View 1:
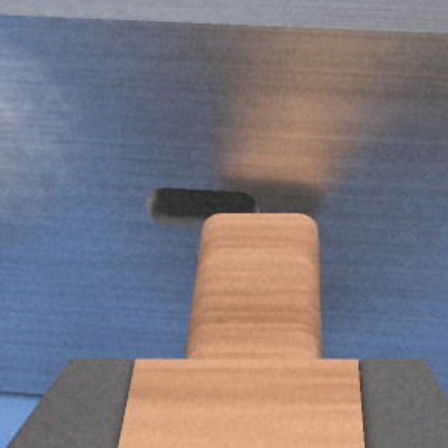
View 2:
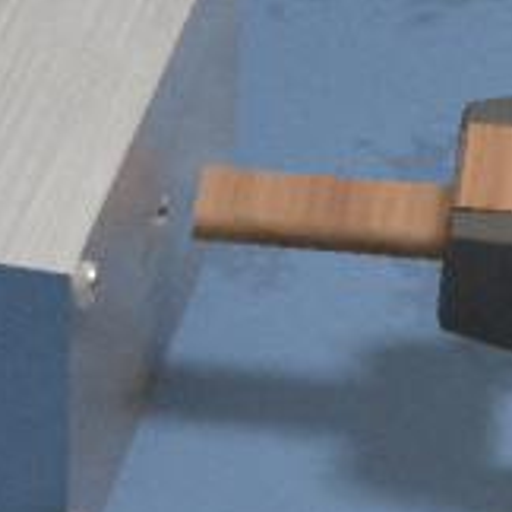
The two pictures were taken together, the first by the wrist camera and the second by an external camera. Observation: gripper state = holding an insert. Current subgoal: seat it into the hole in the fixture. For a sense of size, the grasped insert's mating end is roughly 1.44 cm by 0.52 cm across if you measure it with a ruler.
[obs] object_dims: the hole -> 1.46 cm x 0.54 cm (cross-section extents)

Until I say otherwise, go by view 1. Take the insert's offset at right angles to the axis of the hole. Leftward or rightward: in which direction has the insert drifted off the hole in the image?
Rightward

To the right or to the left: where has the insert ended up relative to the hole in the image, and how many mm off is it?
To the right, 7.7 mm

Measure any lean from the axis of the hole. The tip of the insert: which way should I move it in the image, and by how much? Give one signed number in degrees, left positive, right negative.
-6°
